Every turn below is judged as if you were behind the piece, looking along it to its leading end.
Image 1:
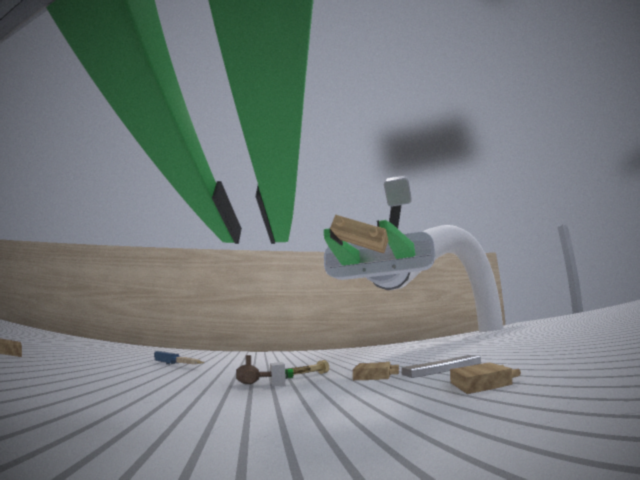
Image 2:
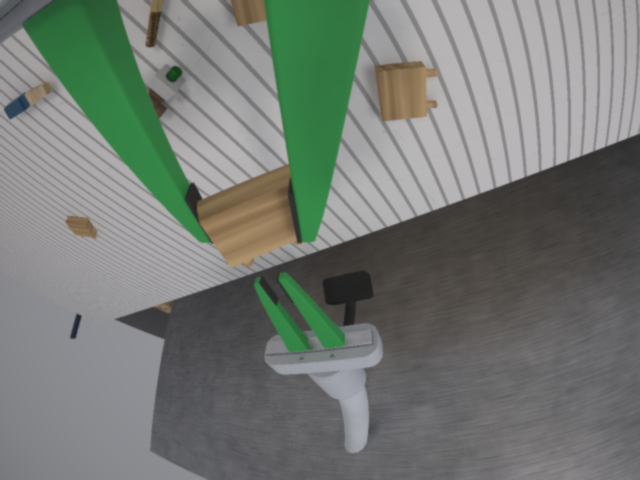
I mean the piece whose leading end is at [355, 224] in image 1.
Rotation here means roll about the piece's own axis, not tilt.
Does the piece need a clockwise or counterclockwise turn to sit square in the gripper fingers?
Clockwise
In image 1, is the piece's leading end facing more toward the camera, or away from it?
Toward
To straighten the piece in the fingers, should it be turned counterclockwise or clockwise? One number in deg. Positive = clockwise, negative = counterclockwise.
24
